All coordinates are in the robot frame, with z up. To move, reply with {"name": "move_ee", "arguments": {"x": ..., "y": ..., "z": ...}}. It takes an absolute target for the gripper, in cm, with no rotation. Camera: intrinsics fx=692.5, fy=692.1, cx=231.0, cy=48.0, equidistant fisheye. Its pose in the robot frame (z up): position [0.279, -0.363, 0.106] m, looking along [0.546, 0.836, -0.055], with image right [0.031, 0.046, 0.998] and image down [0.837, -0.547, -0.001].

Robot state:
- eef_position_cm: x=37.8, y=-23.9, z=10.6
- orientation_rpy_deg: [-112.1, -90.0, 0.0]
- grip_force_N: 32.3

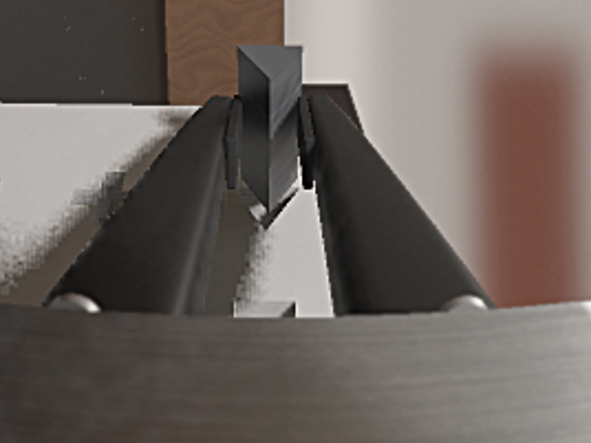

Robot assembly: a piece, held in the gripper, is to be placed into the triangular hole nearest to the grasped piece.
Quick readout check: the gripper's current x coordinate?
37.8 cm
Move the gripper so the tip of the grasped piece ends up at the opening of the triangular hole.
{"name": "move_ee", "arguments": {"x": 38.2, "y": -23.9, "z": 10.5}}
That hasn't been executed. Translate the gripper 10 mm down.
{"name": "move_ee", "arguments": {"x": 37.8, "y": -23.9, "z": 9.6}}
